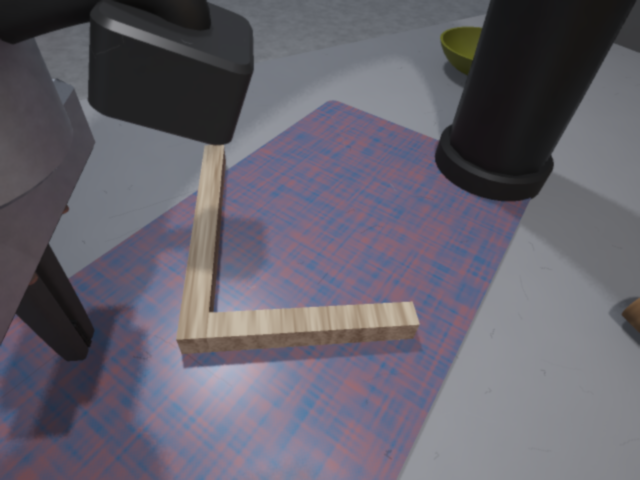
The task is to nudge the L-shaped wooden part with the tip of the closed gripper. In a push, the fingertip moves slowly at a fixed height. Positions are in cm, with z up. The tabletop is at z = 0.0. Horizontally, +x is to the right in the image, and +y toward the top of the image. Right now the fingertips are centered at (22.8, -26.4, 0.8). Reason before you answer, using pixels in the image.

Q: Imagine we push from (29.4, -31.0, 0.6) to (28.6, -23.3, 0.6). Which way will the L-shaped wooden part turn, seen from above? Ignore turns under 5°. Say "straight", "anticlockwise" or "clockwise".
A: Center of mass: (245, 263)
Path: (197, 452) to (211, 300)
Looking along the push, its line passes 1.8 cm left of the center of mass.
Pushing on the left turns it clockwise.
Answer: clockwise
